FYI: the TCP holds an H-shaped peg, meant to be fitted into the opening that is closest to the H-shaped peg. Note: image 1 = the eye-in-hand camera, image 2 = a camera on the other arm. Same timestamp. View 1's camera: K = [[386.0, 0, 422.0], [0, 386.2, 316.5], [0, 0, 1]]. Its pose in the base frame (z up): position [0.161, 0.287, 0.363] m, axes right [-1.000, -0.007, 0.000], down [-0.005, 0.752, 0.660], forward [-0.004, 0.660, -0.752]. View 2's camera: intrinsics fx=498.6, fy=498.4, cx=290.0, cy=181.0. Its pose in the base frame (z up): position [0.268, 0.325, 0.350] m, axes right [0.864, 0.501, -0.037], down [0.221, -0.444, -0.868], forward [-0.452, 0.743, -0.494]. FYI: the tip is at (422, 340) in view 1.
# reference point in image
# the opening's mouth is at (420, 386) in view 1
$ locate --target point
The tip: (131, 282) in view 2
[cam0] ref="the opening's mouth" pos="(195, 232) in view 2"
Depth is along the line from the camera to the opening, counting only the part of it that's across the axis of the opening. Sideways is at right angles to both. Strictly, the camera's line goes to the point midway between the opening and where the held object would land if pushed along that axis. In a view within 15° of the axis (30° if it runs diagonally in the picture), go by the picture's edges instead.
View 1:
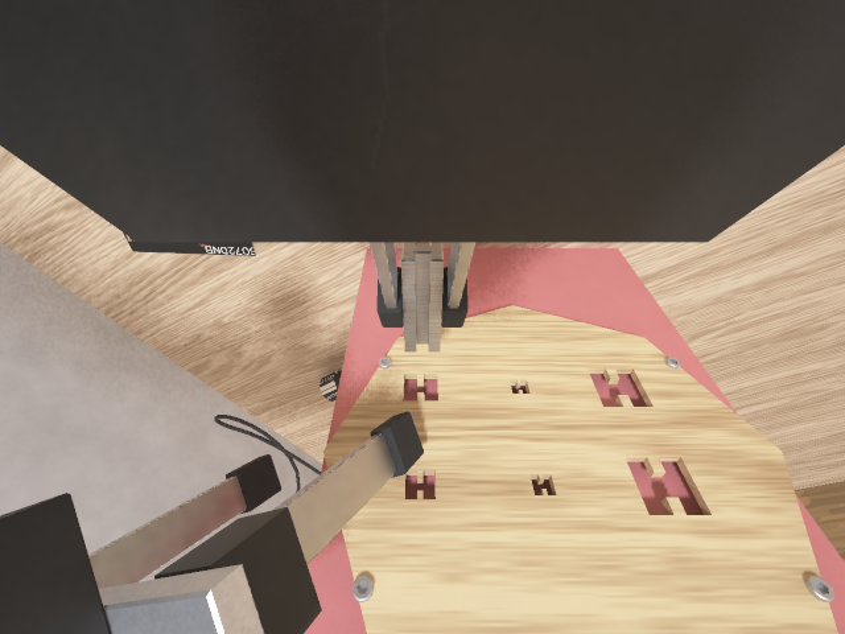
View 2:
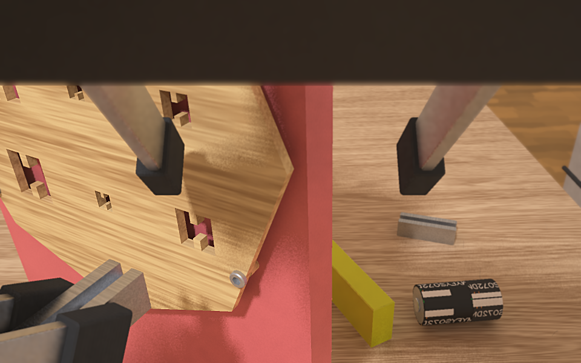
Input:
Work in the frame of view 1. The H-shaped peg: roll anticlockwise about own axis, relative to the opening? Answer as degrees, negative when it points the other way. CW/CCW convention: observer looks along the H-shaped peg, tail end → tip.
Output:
0.0
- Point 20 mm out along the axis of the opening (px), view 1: (420, 358)
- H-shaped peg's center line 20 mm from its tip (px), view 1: (422, 304)
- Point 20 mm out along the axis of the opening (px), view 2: (156, 263)
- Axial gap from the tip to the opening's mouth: 30.5 mm
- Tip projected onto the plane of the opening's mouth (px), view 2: (193, 232)
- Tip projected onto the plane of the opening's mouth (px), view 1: (422, 386)
